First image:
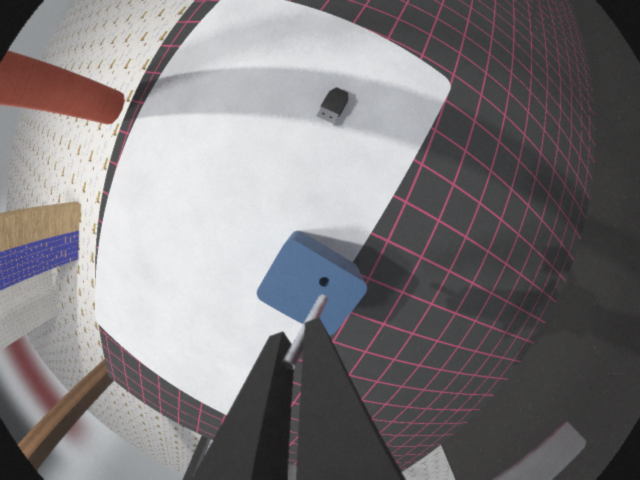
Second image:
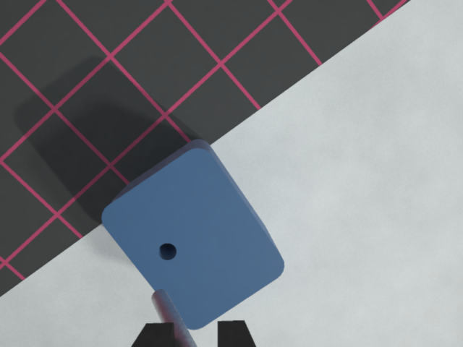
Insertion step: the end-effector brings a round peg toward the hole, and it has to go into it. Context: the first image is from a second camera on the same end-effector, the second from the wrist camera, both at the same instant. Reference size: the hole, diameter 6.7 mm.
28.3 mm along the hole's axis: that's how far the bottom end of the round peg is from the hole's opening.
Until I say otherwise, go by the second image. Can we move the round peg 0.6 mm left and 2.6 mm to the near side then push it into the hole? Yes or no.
No. Swing the round peg's back end 18 deg left and 6 deg to the far side, pivoting on its tip. Then make that move, and guide it straight in.
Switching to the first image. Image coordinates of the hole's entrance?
(324, 281)
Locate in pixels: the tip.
(323, 298)
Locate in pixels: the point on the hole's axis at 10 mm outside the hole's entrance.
(324, 288)
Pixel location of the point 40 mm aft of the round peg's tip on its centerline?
(292, 357)
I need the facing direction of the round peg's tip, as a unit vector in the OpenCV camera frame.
[0.29, -0.33, 0.90]
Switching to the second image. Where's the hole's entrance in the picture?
(167, 251)
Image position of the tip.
(159, 296)
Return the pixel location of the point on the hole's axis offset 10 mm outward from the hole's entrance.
(164, 262)
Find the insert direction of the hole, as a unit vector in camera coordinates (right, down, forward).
[-0.08, -0.18, 0.98]
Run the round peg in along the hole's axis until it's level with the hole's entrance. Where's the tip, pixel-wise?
(167, 258)
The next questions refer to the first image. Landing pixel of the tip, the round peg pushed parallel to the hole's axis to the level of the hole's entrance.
(322, 278)
